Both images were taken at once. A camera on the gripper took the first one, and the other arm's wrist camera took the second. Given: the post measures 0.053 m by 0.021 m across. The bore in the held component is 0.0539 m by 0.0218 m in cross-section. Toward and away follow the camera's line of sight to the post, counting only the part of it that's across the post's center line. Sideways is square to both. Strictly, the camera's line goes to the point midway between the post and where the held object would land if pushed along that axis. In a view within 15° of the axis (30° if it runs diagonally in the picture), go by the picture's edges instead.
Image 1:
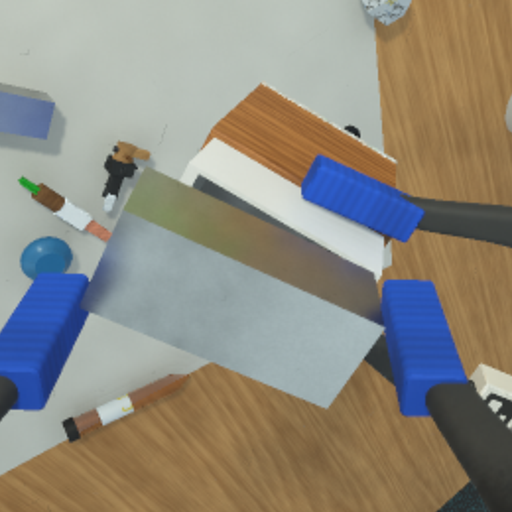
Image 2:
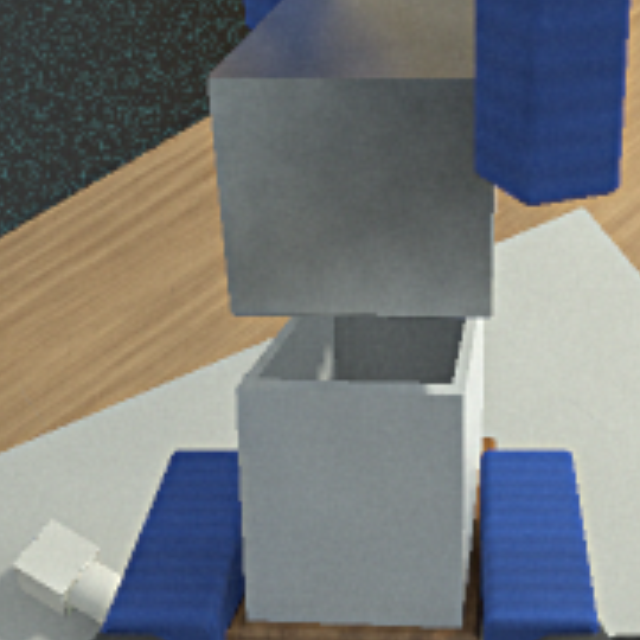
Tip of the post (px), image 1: [265, 253]
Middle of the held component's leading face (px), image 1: [241, 262]
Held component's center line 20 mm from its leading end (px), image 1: [234, 312]
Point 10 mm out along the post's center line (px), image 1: [257, 270]
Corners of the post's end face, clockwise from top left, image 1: [189, 162], [381, 274], [337, 337], [153, 232]
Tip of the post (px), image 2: [382, 320]
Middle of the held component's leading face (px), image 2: [387, 216]
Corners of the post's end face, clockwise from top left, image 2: [327, 269], [484, 272], [464, 394], [235, 388]
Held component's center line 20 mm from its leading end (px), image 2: [382, 35]
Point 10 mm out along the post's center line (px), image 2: [382, 231]
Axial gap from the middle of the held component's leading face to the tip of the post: 11 mm
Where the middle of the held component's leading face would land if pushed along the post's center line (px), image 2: [388, 310]
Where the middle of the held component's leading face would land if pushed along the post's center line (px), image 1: [251, 243]
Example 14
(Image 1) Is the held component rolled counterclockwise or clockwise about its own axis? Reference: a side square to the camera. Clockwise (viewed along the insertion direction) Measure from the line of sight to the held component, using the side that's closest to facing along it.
Clockwise
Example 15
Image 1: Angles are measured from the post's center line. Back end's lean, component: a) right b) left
a
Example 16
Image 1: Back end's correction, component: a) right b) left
b
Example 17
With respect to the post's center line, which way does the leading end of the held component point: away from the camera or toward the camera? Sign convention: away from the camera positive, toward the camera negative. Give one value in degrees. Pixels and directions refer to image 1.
-1
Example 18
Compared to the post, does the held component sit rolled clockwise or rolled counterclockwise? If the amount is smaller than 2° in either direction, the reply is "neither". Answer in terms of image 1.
neither
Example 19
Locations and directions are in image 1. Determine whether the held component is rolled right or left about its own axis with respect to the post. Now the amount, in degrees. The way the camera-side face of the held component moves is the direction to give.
Left, 1°
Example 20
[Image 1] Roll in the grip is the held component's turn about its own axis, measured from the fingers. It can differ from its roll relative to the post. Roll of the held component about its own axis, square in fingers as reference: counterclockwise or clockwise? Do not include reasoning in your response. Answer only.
Clockwise
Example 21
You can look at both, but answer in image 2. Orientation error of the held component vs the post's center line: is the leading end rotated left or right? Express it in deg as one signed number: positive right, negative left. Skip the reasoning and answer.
1
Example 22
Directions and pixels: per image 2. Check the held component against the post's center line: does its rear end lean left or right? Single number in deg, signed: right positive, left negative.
-1
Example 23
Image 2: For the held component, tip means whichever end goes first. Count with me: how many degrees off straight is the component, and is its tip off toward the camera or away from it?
10 degrees, away from the camera.
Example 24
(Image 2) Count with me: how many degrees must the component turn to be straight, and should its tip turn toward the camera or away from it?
10 degrees, toward the camera.
